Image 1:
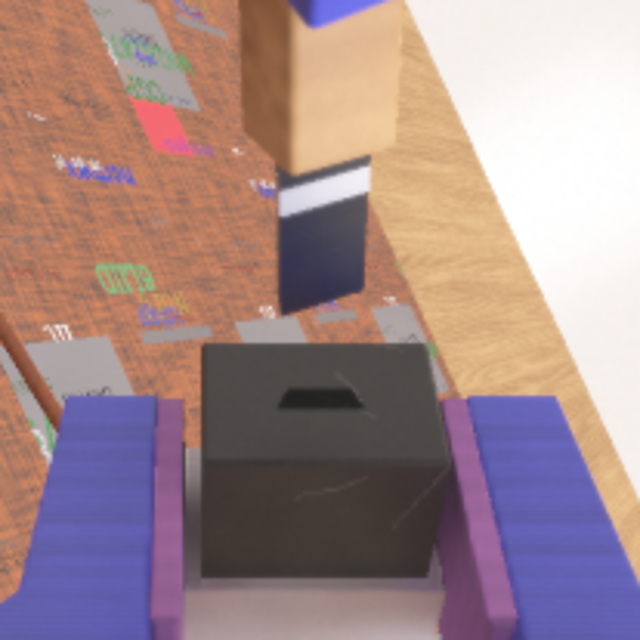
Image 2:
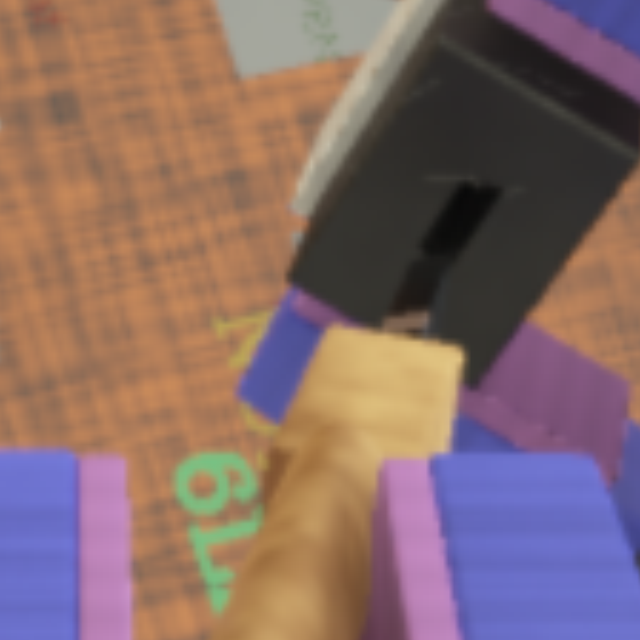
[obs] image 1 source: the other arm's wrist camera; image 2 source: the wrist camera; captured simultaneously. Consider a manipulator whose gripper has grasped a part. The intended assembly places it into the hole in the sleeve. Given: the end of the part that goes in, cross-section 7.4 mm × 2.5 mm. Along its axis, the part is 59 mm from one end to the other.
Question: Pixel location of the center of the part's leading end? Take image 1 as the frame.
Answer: (314, 296)
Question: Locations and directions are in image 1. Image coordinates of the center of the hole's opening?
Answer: (320, 398)
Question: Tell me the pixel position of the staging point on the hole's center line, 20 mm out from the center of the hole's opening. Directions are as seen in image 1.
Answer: (340, 193)
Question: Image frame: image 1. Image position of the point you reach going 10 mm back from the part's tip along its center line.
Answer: (316, 181)
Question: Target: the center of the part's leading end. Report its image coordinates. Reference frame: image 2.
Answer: (426, 299)
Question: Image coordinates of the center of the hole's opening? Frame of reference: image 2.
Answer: (457, 223)
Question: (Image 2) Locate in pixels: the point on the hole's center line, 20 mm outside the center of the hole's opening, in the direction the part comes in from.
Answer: (423, 352)
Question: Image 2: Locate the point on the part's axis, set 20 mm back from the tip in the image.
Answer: (363, 452)
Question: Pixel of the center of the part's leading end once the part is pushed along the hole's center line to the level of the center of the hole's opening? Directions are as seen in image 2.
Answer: (443, 235)
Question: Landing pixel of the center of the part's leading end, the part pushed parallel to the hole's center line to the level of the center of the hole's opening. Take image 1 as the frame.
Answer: (306, 396)
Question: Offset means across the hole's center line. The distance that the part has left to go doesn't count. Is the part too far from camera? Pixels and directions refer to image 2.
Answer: Yes
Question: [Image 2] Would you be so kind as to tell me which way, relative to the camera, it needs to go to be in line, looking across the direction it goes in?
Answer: Toward the camera
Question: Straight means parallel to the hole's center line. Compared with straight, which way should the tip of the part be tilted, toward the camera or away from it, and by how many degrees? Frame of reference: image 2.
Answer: Away from the camera, 2°
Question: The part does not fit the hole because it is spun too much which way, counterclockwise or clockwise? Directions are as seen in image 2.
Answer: counterclockwise
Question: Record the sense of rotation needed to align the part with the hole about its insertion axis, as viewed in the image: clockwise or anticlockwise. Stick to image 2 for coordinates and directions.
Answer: clockwise
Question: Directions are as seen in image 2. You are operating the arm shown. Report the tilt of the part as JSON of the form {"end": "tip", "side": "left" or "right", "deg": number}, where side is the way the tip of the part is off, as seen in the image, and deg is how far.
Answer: {"end": "tip", "side": "right", "deg": 3}
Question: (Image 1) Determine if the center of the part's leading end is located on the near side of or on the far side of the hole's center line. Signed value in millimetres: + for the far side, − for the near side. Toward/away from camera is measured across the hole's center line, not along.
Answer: 0
